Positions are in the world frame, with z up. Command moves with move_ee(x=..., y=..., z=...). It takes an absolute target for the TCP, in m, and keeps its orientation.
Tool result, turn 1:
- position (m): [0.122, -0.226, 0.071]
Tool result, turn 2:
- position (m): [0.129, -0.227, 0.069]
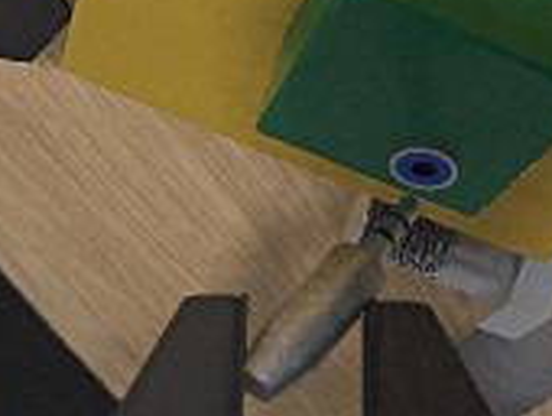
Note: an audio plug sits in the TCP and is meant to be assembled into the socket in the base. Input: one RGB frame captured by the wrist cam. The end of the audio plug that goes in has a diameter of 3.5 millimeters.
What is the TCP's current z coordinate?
0.069

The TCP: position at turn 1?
[0.122, -0.226, 0.071]

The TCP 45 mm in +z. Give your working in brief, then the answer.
Now at [0.129, -0.227, 0.069]
Move by [0.000, 0.000, 0.045]
x: 0.129 + 0.000 = 0.129
y: -0.227 + 0.000 = -0.227
z: 0.069 + 0.045 = 0.114
Answer: move_ee(x=0.129, y=-0.227, z=0.114)
